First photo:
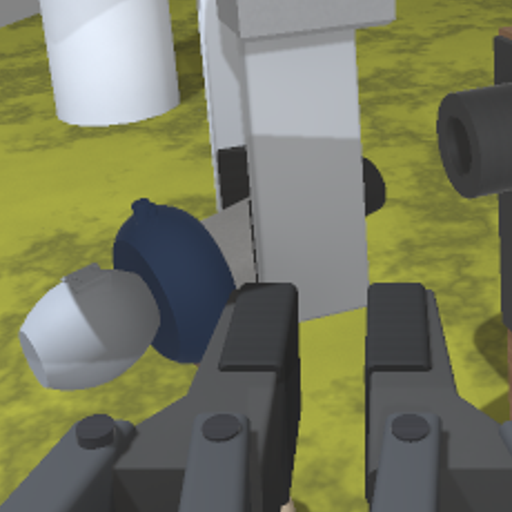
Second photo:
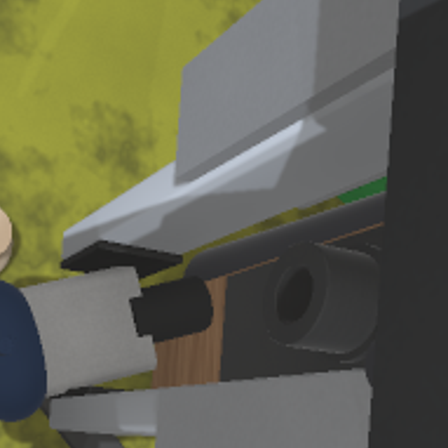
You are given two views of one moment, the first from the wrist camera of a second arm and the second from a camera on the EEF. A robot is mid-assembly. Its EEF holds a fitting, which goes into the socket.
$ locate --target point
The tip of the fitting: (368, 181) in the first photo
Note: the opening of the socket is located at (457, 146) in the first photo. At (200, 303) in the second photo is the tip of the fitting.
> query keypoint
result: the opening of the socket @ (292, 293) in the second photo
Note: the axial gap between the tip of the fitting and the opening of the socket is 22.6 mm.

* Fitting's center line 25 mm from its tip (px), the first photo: (268, 234)
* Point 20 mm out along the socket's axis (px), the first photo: (371, 162)
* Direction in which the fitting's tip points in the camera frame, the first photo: [0.75, -0.33, 0.58]
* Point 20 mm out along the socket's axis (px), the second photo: (217, 280)
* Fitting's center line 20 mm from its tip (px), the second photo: (115, 323)
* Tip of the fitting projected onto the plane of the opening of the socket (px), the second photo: (285, 316)
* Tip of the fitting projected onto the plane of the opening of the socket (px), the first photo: (467, 161)

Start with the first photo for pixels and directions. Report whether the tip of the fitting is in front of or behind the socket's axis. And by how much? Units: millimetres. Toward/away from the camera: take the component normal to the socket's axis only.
3.8 mm in front

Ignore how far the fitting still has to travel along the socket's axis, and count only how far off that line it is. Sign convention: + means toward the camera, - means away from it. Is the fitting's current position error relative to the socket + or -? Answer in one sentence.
The error is +.

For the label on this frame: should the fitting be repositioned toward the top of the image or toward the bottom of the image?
Top

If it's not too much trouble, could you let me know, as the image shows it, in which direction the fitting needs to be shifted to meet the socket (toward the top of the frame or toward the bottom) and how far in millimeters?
Toward the top of the frame, 3.7 mm

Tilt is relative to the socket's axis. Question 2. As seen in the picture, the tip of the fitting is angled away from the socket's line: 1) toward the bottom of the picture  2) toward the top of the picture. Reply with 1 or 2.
2

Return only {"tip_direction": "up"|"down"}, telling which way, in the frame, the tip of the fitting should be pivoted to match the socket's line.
{"tip_direction": "down"}

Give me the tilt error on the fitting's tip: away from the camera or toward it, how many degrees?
Away from the camera, 15.3°

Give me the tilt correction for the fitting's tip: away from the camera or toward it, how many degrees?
Toward the camera, 15.3°
